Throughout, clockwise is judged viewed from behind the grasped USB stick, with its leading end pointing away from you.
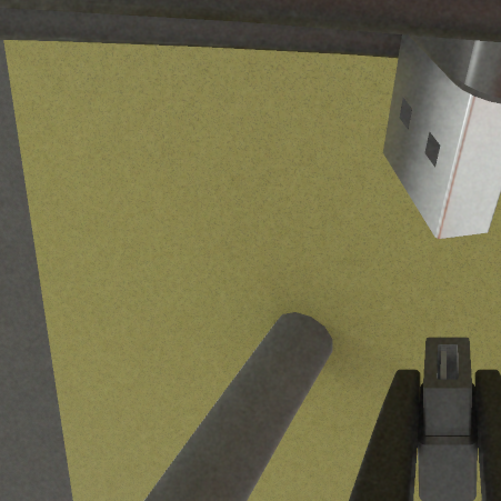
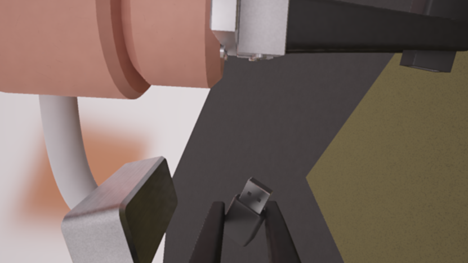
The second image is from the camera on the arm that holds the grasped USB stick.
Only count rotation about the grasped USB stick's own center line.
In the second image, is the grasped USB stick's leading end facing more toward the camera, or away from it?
Toward
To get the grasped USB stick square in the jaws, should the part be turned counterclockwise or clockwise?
Clockwise
